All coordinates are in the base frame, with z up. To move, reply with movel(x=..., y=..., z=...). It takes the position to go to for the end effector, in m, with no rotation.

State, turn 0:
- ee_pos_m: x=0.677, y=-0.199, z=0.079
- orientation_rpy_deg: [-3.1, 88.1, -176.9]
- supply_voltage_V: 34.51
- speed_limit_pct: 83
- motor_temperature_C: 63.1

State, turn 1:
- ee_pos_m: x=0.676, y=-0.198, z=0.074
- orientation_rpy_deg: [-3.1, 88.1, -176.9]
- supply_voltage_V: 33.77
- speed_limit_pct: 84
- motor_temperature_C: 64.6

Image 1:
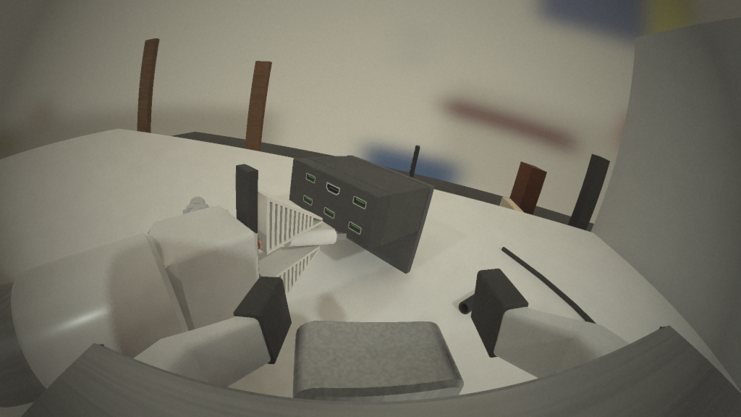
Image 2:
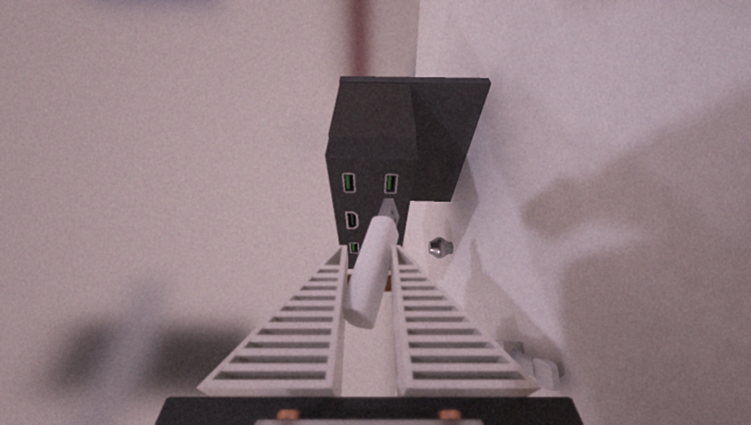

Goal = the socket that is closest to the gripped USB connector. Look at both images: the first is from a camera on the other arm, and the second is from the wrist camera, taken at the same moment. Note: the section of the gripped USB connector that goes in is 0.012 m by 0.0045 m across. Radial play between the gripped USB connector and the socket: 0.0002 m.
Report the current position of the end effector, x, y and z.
x=0.676, y=-0.198, z=0.074
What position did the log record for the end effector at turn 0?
x=0.677, y=-0.199, z=0.079
